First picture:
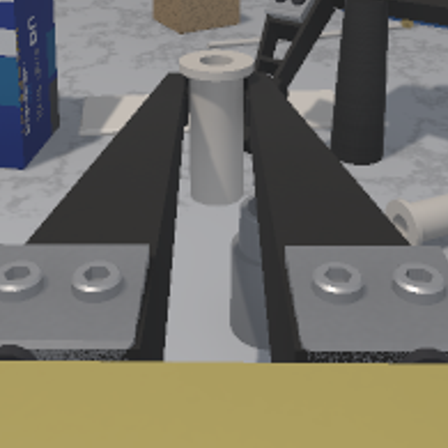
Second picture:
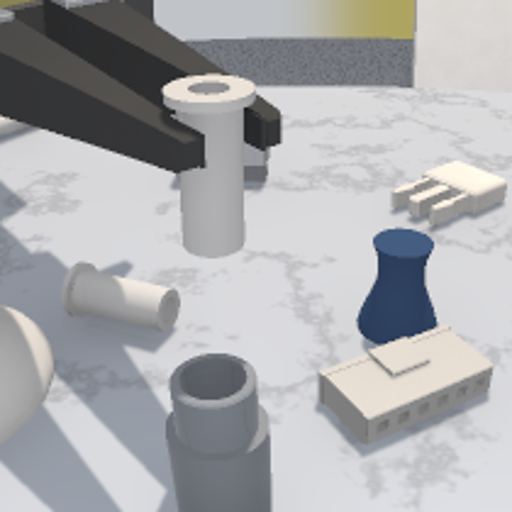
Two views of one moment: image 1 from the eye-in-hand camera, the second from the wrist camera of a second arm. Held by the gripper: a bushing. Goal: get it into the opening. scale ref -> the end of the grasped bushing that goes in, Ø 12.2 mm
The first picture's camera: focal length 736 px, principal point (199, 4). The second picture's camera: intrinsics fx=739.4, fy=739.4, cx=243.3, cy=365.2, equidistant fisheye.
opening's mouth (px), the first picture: (270, 207)
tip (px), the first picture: (216, 193)
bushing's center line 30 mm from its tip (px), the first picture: (216, 68)
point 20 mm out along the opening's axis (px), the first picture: (273, 137)
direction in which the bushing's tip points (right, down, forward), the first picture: [0.01, 0.98, 0.22]
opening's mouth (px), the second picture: (212, 378)
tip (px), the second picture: (213, 242)
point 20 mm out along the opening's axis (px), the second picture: (204, 283)
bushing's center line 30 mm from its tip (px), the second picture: (209, 97)
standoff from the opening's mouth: 15 mm
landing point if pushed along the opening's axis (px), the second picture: (218, 306)
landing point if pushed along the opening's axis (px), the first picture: (216, 250)
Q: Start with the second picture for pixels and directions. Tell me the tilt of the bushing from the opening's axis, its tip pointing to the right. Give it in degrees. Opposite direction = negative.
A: -2
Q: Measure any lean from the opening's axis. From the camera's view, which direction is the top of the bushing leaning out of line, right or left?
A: Right
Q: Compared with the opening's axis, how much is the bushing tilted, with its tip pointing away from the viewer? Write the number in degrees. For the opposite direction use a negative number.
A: +2
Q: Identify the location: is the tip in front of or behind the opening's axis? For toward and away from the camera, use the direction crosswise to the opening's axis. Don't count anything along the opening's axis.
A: behind
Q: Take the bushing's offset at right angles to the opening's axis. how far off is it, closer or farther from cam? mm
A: farther, 24 mm
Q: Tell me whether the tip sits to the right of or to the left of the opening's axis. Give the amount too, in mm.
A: right, 2 mm
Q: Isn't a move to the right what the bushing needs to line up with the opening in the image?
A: No
